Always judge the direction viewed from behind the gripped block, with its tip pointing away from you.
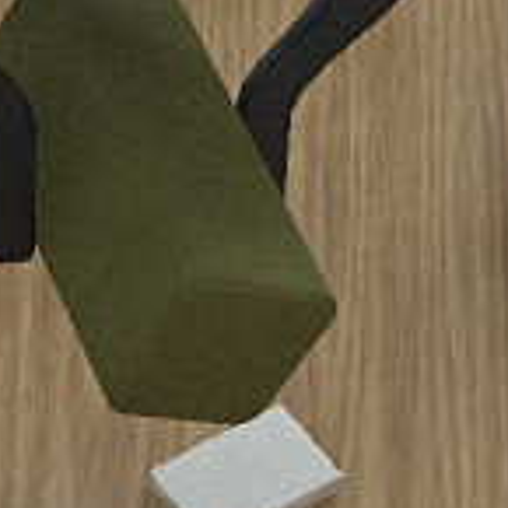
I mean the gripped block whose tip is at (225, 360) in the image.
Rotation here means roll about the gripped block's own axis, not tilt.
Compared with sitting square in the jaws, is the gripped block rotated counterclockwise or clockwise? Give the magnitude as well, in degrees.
17° counterclockwise
